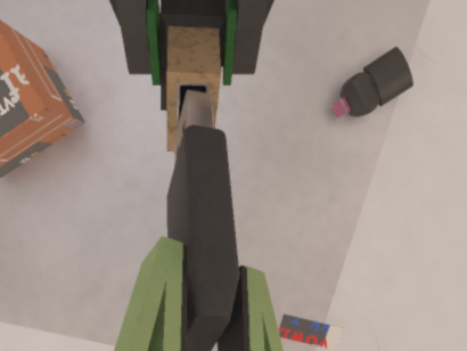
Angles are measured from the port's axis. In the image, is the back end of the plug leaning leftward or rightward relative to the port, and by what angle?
Rightward, 1.7°

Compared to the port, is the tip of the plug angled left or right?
Left.

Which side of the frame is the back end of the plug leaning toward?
Right

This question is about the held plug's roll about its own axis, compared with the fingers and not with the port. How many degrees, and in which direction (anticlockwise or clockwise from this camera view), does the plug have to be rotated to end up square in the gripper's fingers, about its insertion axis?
14.9°, clockwise

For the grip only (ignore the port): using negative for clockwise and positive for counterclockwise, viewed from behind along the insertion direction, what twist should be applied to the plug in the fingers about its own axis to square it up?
-14.9°

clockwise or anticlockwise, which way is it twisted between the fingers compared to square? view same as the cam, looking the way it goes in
anticlockwise

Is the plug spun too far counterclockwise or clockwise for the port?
Clockwise
